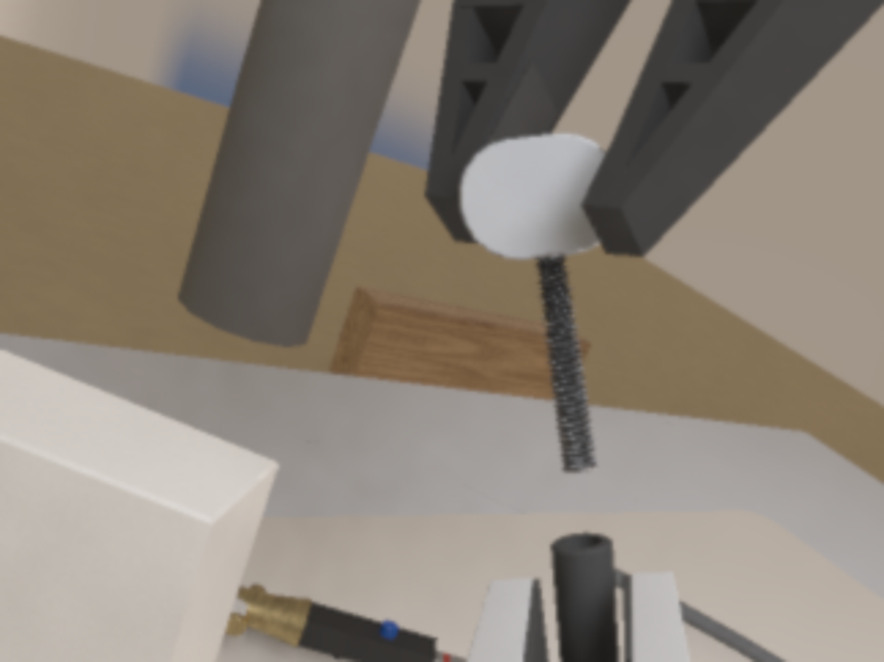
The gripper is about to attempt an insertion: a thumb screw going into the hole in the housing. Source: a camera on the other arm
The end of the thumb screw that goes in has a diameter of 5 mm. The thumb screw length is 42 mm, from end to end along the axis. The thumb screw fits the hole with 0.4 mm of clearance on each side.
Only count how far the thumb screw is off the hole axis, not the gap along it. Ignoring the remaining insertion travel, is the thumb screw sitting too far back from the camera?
No.

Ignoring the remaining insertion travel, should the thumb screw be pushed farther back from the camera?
Yes.

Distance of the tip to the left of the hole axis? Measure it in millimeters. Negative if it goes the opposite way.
-0.5

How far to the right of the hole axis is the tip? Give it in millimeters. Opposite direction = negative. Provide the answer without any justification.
0.5

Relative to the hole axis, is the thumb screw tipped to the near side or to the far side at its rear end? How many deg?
Far side, 4 deg

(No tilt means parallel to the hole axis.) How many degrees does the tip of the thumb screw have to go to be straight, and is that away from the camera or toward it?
4°, away from the camera

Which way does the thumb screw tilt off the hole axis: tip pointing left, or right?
Right

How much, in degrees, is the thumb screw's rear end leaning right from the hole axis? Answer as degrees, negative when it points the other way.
-4
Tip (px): [580, 469]
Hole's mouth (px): [581, 541]
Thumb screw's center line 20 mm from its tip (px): [559, 319]
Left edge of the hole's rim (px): [561, 542]
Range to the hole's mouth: 15.7 cm
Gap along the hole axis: 11.9 mm
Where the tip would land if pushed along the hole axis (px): [585, 553]
